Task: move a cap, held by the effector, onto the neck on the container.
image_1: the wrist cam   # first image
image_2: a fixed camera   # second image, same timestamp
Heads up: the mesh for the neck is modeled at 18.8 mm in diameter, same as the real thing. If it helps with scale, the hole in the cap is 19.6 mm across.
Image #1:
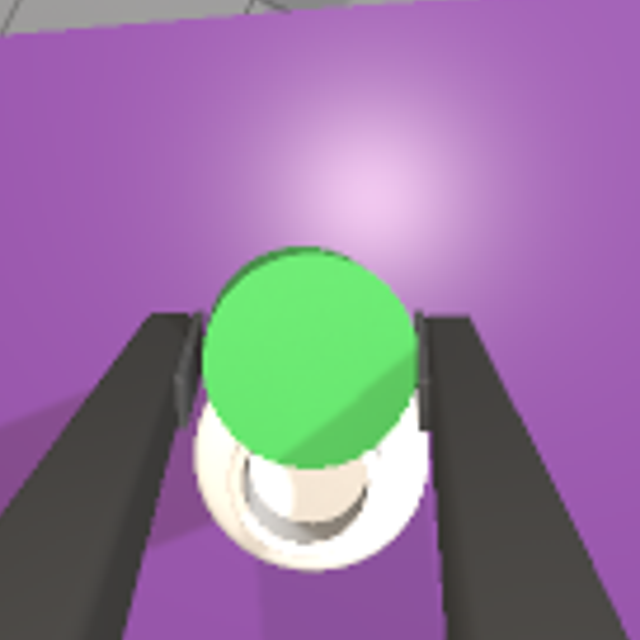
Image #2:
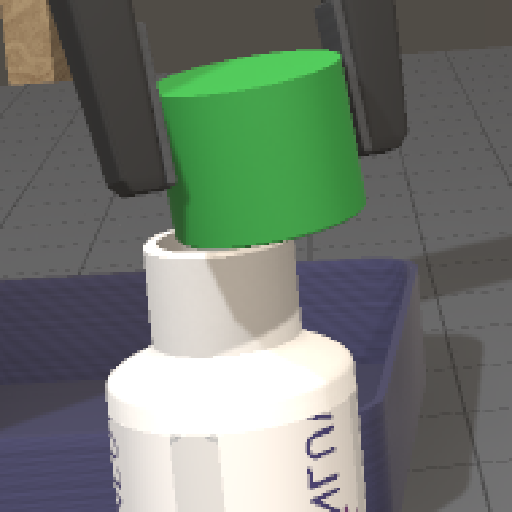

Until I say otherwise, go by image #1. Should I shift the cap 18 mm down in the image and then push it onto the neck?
Not yet. Tilt the cap's tail end 6 degrees left, pivoting on its leading end. Then make that move, and guide it straight on.
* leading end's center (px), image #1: [302, 343]
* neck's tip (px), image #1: [305, 483]
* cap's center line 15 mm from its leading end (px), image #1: [309, 359]
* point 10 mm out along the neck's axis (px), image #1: [301, 499]
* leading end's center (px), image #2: [271, 220]
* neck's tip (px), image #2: [218, 237]
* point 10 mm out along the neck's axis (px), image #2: [210, 159]
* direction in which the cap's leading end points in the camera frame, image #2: [0.16, 0.97, 0.20]
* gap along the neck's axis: 5 mm
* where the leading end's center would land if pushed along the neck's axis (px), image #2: [275, 262]
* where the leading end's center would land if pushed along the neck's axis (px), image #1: [304, 338]
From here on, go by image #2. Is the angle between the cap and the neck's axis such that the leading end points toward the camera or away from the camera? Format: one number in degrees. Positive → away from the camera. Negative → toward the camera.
1
